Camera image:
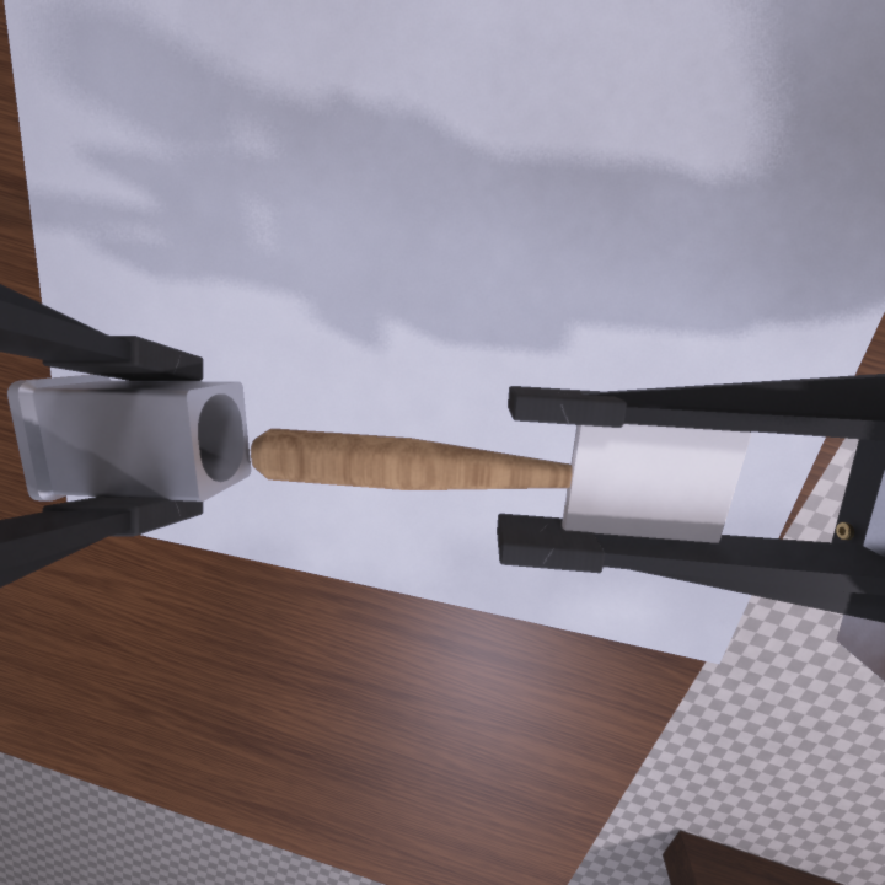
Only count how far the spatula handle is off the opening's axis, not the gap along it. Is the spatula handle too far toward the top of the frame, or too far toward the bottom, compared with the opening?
Too far toward the bottom
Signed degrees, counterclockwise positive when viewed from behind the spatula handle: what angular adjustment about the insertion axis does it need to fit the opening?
-7
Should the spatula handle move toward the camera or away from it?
toward
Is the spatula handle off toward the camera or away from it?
away
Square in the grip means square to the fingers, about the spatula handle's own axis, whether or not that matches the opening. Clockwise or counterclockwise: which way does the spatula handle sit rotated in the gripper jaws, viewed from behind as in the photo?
Counterclockwise
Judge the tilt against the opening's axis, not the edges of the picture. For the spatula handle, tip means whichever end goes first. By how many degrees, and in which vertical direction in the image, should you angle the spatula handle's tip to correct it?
2° down
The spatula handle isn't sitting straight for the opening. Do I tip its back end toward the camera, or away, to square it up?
Toward
